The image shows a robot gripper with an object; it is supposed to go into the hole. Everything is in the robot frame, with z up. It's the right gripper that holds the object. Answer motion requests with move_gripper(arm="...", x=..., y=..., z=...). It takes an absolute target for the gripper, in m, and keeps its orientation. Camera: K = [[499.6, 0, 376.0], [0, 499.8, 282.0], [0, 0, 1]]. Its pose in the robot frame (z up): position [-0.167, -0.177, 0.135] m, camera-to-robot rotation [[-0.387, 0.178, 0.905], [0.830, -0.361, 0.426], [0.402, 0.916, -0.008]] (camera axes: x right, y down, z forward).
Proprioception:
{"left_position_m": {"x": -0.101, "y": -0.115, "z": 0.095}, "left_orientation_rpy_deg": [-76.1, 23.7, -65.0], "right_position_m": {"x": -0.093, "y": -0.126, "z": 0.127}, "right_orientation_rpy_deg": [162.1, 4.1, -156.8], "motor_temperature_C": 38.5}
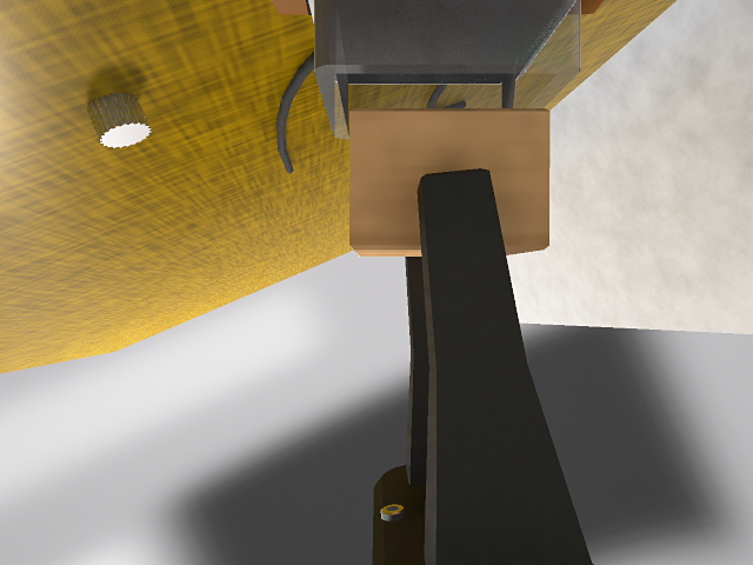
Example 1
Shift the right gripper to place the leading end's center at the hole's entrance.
move_gripper(arm="right", x=-0.093, y=-0.125, z=0.123)
